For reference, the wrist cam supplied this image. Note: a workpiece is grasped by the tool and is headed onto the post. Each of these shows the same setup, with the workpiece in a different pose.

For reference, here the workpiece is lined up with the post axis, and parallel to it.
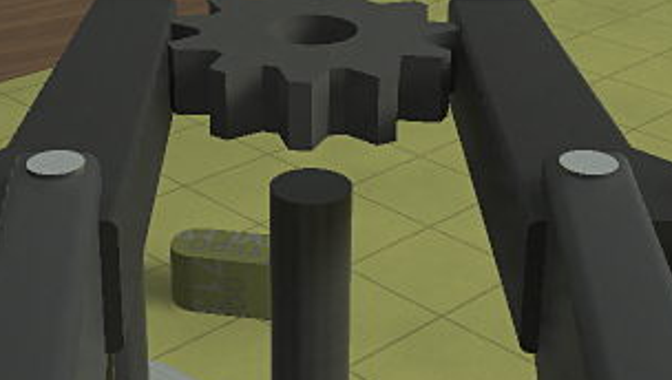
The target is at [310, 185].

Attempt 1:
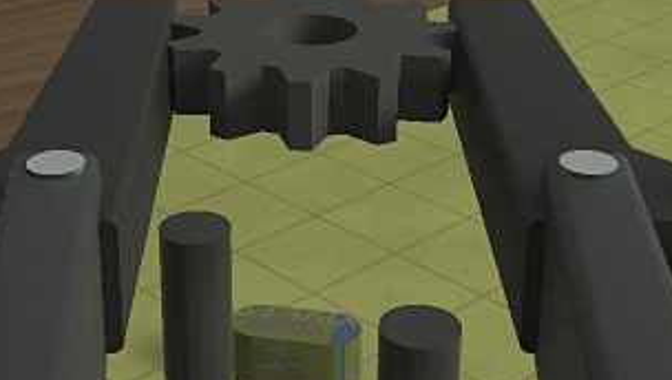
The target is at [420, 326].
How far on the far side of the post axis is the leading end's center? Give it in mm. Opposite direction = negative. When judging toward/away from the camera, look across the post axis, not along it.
5.7
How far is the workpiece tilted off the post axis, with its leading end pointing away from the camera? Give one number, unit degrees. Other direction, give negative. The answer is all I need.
0
